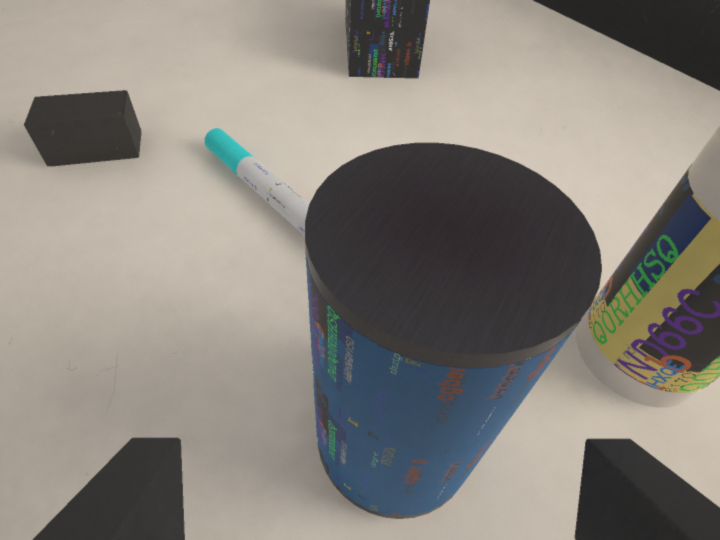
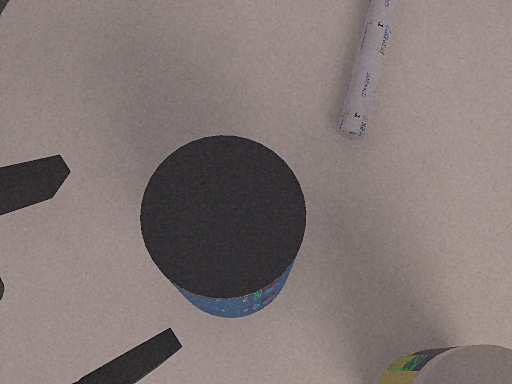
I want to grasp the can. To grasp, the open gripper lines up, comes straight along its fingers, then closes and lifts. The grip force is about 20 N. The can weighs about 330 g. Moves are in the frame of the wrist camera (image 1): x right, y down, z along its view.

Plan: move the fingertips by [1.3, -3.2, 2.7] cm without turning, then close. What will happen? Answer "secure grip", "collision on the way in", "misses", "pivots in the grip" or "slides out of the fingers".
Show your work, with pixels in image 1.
Open fingertips: [278, 311] and [581, 315]
Their height above the table: 9.8 cm
Way in: clear.
The fingers overlap it by 3.5 cm from their tips.
Width at the pads: 6.5 cm
Once gripped, the pads press on it head-on.
Weight: about 330 g
Center of mass: [414, 361]
The pads can hold that.
Answer: secure grip

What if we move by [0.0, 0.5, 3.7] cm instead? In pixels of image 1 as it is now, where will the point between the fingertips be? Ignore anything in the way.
[378, 444]

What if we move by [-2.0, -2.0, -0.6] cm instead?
[277, 395]
